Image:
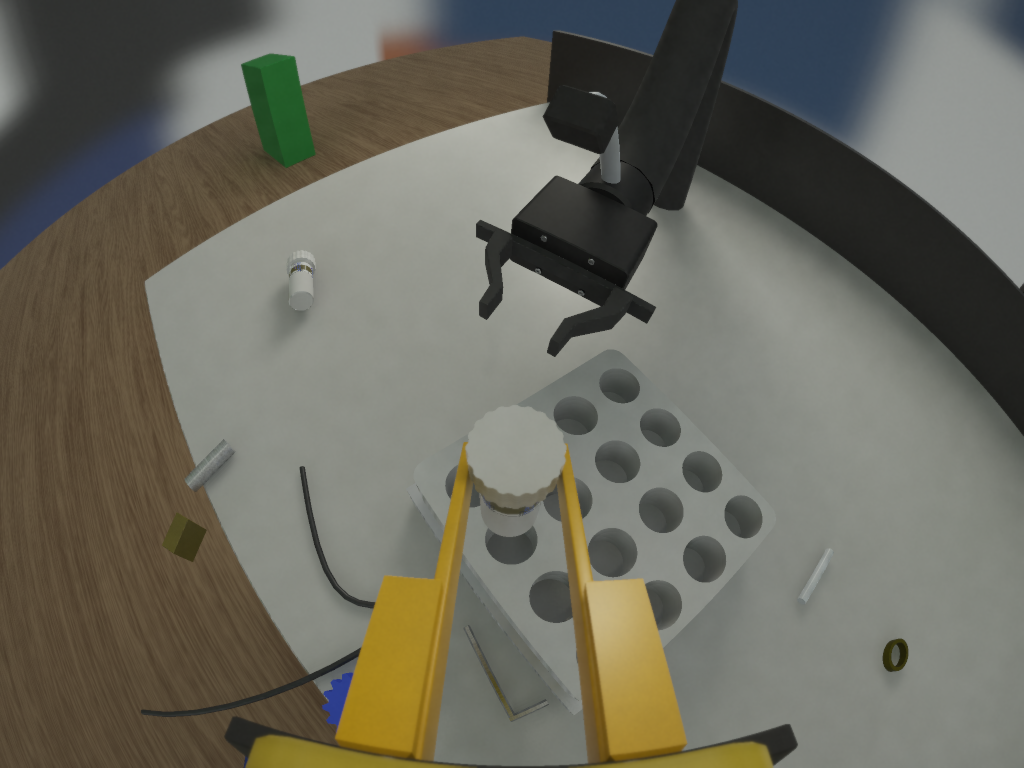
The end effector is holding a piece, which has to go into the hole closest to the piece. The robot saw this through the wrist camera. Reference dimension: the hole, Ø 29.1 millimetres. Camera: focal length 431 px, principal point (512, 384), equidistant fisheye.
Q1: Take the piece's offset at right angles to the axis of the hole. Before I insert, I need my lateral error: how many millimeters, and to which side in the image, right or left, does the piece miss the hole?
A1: 2.4 mm, left

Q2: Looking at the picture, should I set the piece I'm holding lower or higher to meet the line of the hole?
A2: lower

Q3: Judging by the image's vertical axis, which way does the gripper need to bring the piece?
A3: Down
